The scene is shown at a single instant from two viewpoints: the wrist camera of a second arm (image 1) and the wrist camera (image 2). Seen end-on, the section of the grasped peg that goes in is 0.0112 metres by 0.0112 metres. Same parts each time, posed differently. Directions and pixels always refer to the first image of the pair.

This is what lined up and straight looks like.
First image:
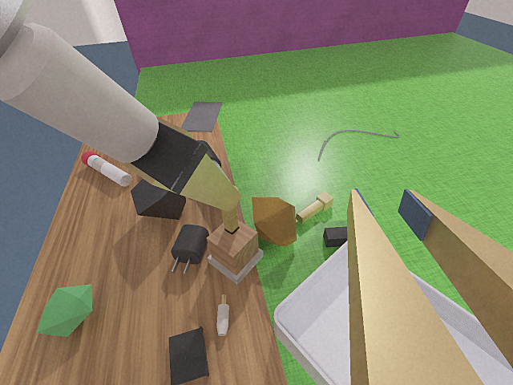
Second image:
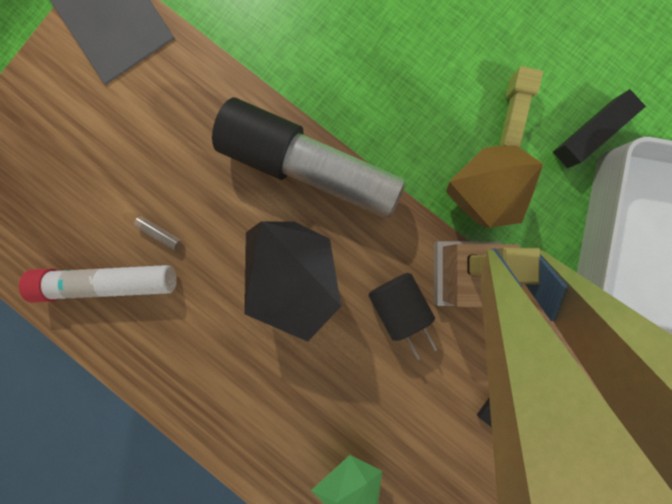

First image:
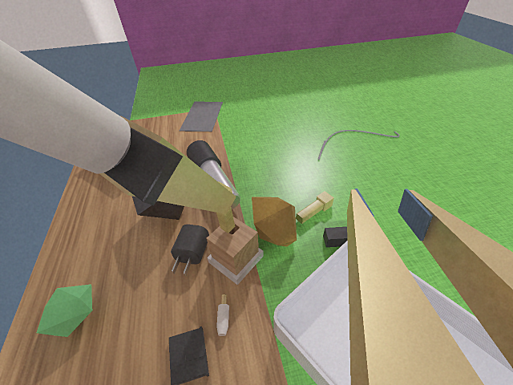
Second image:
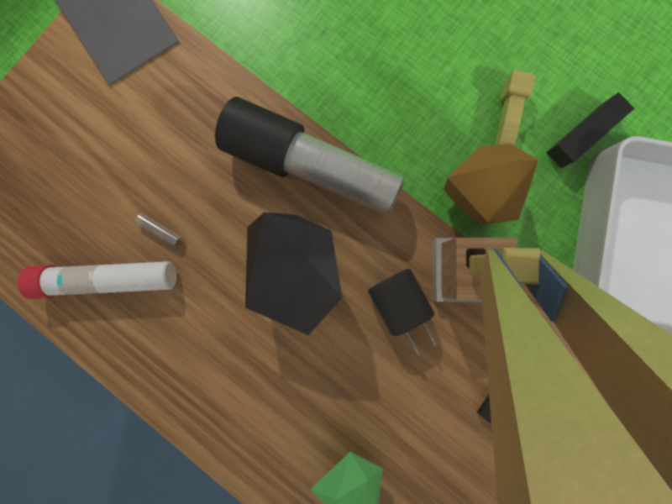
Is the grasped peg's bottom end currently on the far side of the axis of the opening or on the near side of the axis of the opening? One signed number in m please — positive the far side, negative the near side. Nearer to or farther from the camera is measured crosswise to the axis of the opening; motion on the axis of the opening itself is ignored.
-0.0024
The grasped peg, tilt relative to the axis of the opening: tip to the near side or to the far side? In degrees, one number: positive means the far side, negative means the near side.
1
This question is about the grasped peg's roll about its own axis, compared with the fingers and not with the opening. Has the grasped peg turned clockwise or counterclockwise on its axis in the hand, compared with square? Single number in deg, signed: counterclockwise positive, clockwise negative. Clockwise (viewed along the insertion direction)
0
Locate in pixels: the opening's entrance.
[231, 228]
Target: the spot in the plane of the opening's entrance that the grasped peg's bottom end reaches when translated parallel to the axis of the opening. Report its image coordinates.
[228, 230]

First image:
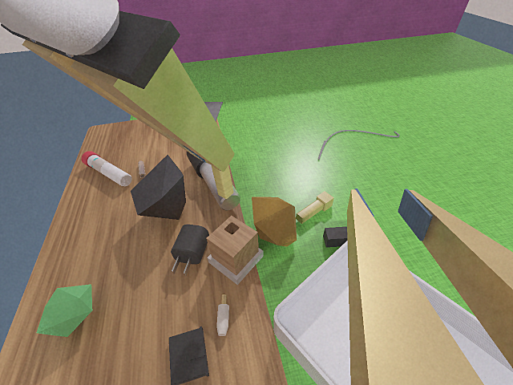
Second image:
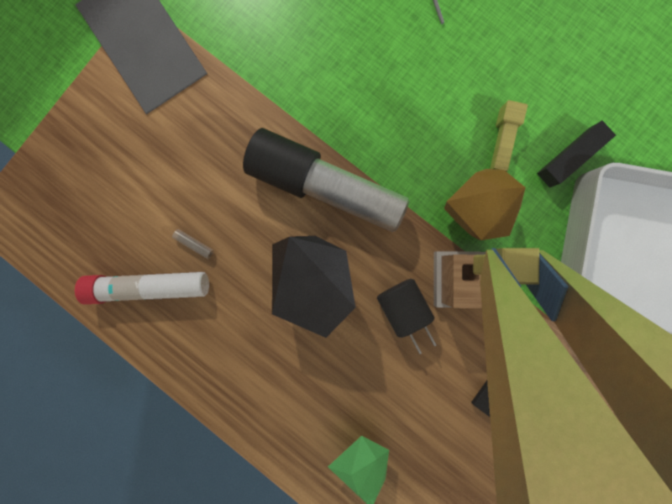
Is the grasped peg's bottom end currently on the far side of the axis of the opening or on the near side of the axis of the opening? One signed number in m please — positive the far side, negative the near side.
0.0083
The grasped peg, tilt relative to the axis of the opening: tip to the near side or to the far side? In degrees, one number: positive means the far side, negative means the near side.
-2
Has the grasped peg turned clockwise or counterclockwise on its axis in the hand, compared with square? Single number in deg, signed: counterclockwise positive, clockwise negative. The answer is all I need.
0
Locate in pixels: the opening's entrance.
[231, 228]
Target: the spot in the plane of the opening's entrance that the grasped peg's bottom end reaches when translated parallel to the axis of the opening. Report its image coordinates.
[230, 221]
